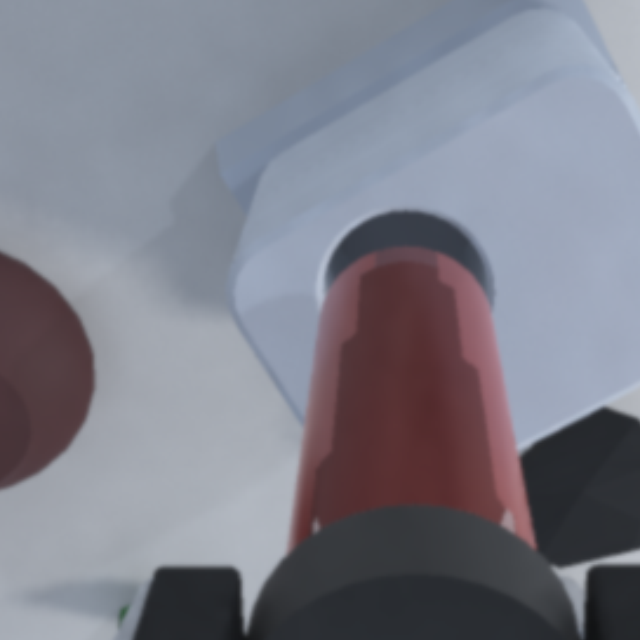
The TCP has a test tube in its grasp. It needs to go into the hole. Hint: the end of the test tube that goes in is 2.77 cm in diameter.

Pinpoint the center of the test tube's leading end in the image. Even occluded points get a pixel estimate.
(405, 330)

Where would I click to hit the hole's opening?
(405, 293)

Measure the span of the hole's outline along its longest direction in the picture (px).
166

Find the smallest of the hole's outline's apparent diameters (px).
159

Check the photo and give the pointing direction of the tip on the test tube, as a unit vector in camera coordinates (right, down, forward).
[-0.01, -0.45, 0.89]

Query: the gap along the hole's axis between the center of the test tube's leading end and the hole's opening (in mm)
19.2

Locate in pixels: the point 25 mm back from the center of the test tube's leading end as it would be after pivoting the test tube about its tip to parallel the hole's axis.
(407, 386)

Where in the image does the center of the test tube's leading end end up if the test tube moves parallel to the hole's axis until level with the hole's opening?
(404, 293)
